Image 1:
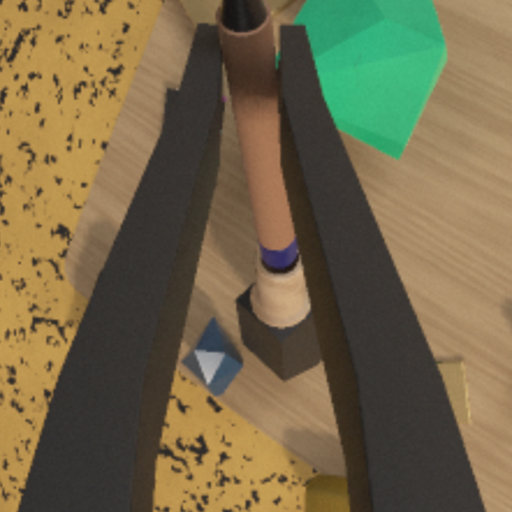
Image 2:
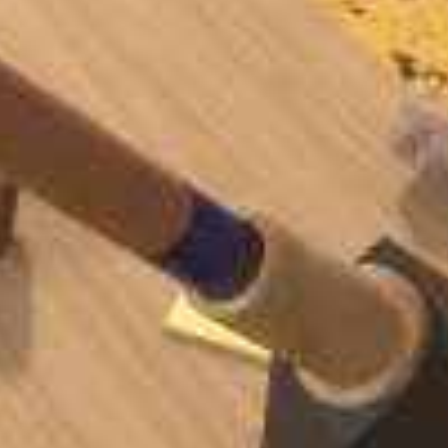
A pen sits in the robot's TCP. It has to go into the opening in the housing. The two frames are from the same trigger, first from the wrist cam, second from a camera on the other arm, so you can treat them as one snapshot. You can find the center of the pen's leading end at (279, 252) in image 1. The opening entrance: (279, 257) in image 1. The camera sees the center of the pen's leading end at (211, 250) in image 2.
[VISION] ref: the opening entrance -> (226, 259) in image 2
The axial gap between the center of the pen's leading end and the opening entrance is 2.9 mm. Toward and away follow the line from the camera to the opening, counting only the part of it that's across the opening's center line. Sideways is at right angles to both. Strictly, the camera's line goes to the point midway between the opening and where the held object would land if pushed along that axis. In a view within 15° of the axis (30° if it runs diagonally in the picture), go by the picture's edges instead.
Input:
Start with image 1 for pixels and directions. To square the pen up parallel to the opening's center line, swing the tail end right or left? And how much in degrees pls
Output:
Right, 3°
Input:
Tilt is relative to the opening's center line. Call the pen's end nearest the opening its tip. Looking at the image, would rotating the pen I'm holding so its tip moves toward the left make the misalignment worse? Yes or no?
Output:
No
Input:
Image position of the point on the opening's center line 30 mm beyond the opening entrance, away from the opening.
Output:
(277, 201)
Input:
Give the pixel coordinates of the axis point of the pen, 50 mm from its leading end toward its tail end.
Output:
(263, 148)
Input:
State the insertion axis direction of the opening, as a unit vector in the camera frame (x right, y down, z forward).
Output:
[-0.02, 0.60, 0.80]
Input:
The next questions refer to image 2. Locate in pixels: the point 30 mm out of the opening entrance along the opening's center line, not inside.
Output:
(50, 156)
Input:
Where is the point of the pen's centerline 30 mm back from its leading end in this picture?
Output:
(43, 145)
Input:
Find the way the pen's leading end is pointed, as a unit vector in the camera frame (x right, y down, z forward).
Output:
[0.58, 0.38, 0.72]
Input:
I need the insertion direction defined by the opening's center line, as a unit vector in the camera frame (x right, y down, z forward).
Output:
[0.62, 0.37, 0.69]
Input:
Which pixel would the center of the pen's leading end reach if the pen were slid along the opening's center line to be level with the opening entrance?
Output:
(226, 259)
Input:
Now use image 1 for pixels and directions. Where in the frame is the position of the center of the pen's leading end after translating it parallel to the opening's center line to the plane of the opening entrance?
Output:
(279, 257)
